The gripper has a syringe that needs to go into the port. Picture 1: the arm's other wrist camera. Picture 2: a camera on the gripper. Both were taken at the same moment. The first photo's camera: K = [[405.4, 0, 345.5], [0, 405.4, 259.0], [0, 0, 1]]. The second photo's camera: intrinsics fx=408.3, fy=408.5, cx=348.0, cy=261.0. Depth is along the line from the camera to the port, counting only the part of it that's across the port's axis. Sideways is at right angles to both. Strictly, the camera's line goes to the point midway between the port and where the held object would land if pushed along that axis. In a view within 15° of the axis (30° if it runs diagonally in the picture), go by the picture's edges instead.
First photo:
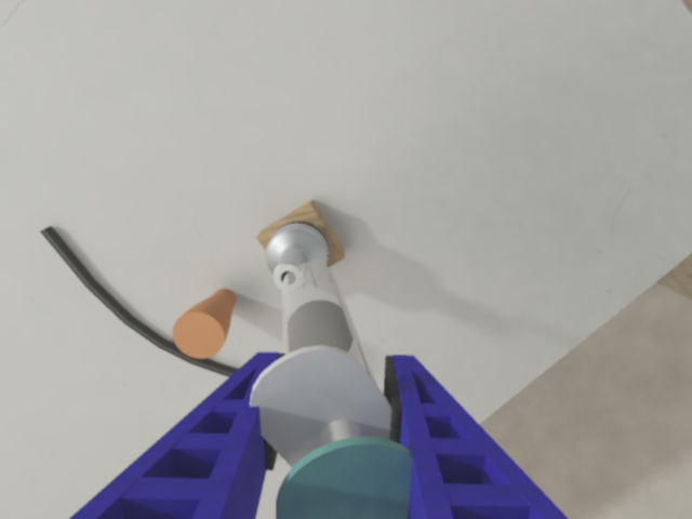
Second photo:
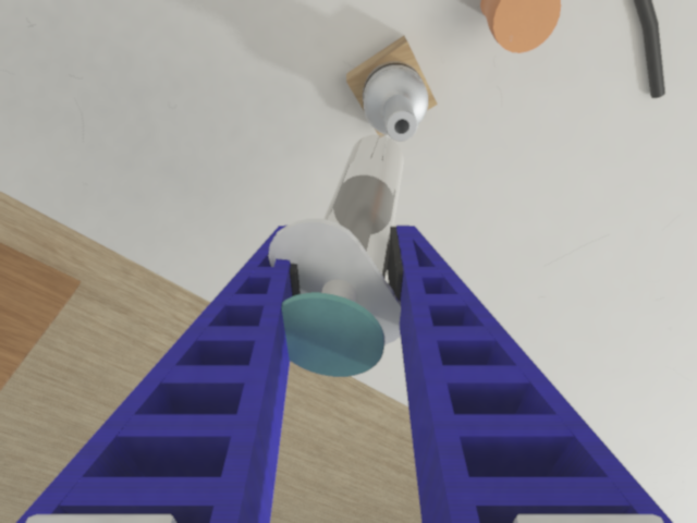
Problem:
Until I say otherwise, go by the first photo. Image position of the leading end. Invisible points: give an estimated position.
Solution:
[306, 267]
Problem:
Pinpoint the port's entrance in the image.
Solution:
[288, 278]
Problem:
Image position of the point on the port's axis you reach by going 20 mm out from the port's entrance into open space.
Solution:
[280, 297]
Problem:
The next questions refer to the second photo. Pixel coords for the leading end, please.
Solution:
[382, 138]
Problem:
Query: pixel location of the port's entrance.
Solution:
[401, 126]
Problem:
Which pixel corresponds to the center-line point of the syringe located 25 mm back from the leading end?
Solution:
[375, 164]
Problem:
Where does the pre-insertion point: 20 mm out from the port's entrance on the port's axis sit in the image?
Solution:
[407, 146]
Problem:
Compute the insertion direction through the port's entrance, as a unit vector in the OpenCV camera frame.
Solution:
[0.00, -0.63, 0.78]
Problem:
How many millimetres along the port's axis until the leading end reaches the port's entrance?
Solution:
0.5 mm
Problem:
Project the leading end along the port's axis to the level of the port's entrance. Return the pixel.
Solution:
[382, 137]
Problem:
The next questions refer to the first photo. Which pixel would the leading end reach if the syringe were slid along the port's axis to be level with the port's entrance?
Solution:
[306, 267]
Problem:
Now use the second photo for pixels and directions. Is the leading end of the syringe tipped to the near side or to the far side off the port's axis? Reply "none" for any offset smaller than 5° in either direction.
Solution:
none
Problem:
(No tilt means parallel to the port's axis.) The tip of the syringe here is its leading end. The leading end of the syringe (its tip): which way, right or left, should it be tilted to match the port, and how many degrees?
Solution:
Left, 9°
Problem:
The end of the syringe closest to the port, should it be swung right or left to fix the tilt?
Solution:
It should be swung left.
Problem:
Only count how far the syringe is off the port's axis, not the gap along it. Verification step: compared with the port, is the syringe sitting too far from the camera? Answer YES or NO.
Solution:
YES
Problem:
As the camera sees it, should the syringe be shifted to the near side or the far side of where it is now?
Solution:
the near side
